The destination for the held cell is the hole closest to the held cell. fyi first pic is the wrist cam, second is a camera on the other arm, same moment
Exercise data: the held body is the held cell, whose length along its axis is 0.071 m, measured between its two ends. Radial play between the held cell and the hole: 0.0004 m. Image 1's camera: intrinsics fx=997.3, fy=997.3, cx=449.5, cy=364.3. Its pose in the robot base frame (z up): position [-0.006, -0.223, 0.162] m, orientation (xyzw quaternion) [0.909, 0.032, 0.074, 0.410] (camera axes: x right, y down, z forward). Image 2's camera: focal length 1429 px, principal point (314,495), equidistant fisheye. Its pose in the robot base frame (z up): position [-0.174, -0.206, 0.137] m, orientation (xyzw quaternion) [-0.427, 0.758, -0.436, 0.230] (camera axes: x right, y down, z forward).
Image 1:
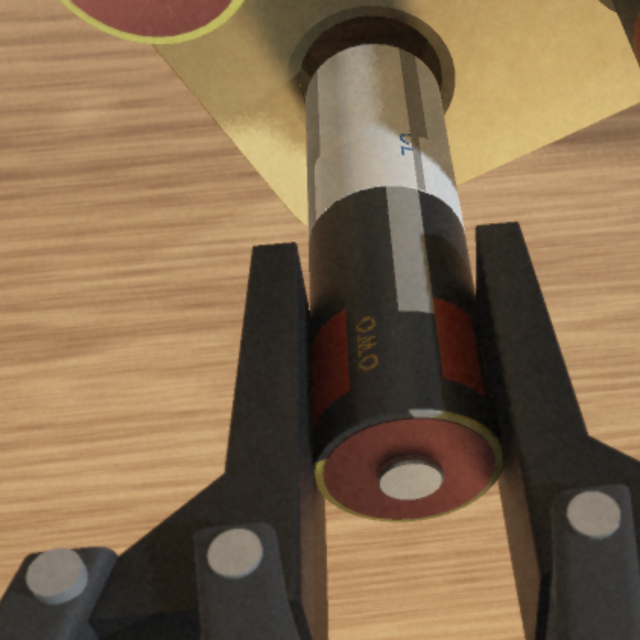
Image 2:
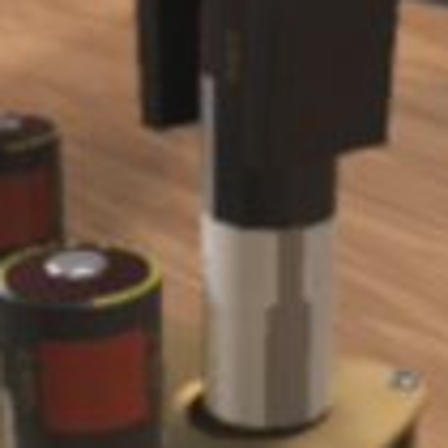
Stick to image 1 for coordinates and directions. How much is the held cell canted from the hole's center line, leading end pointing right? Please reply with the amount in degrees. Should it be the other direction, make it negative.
0.0
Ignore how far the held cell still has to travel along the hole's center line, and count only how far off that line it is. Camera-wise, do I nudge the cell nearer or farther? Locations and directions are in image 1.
nearer
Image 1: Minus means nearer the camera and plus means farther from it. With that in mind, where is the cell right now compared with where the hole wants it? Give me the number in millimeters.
+3.4 mm
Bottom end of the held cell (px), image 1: (373,103)
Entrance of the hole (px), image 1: (371,84)
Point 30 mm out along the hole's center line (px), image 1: (384,211)
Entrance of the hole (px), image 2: (251,405)
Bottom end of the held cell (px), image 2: (267,399)
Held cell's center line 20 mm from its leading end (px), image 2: (268,287)
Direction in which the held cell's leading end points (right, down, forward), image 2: [-0.02, 0.86, 0.51]
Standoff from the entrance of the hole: 0.1 mm
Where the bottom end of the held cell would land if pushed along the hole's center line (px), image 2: (267,400)
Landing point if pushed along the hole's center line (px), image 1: (373,103)
